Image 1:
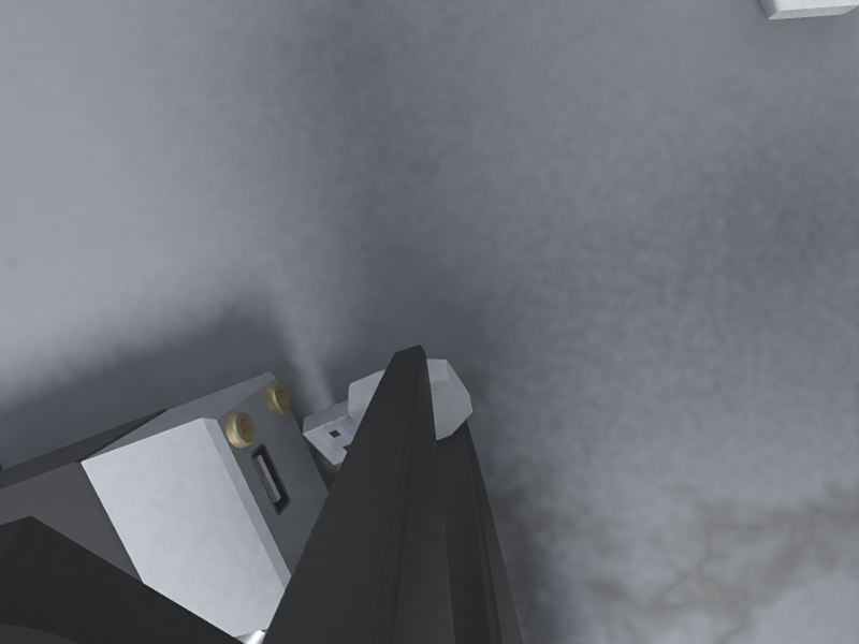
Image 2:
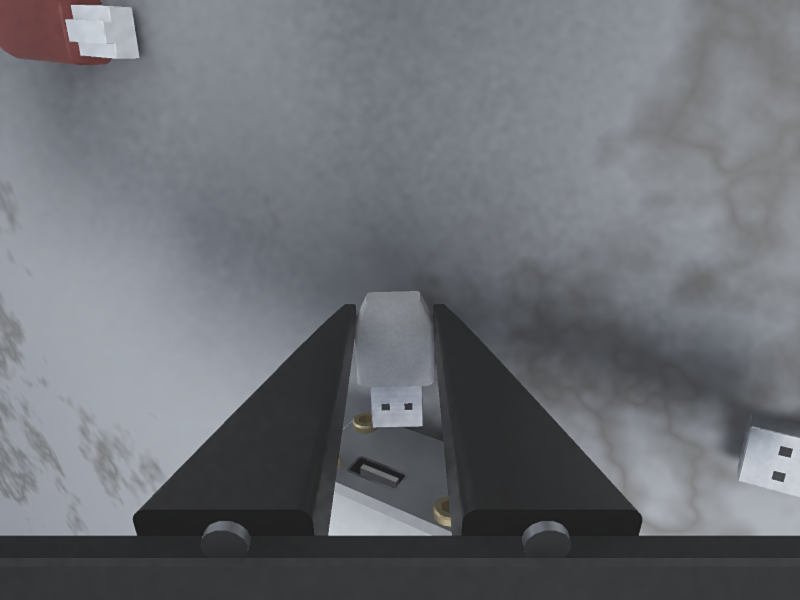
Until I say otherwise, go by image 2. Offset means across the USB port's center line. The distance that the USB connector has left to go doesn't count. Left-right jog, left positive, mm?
5.1 mm
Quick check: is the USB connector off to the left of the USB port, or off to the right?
It's off to the right.
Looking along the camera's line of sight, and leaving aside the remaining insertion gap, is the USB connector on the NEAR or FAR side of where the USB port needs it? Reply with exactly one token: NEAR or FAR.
FAR
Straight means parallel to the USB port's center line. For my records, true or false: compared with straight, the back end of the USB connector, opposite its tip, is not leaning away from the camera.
False
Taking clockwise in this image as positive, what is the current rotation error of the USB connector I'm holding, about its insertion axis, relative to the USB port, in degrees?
-30°
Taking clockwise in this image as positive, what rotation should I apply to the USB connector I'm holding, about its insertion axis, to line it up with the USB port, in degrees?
+30°
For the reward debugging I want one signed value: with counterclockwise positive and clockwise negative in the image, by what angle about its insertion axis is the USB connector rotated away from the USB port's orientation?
30°
